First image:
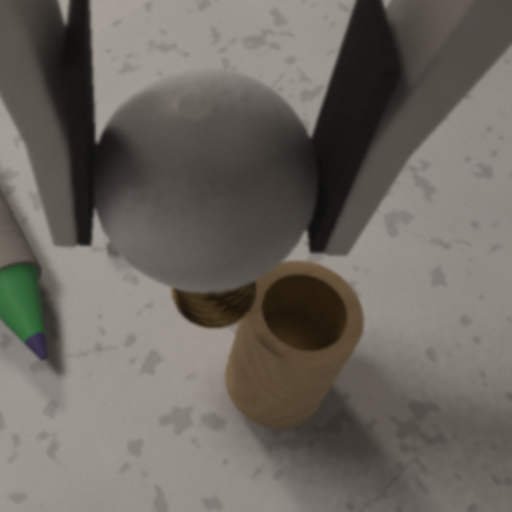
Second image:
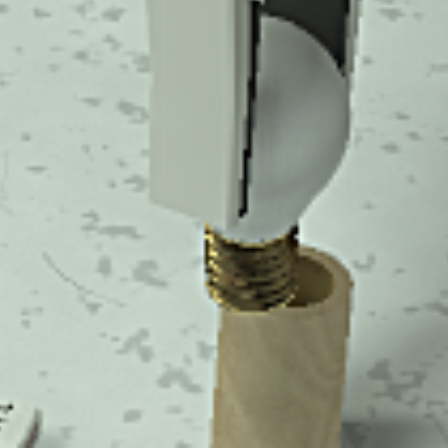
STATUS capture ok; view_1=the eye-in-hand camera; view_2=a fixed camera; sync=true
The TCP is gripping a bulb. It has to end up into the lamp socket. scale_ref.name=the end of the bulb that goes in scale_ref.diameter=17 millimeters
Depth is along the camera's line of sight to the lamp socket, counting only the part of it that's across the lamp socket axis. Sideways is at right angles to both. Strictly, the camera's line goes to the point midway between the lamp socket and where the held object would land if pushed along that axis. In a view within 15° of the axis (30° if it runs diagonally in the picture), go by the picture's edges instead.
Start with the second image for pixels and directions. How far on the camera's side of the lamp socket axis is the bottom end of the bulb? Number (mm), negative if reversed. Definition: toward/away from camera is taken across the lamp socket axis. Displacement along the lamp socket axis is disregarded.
19
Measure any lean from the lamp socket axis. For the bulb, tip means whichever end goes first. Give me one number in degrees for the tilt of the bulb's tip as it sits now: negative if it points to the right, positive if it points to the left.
-4°
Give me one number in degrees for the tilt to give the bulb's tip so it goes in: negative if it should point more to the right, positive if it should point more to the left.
+4°
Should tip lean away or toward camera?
toward
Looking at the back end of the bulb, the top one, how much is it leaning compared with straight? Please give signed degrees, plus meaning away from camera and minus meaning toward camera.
-8°
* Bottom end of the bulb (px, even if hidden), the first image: (213, 292)
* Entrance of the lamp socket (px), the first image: (304, 311)
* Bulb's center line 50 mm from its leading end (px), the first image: (197, 130)
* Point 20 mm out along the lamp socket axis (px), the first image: (325, 264)
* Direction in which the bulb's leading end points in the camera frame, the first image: [0.16, 0.57, 0.80]
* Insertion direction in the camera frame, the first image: [0.01, 0.57, 0.82]
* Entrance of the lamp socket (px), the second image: (288, 279)
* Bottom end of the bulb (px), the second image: (251, 285)
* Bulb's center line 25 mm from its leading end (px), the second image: (251, 175)
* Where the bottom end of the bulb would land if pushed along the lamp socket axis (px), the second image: (247, 335)
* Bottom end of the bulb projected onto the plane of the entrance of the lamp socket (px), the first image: (208, 315)
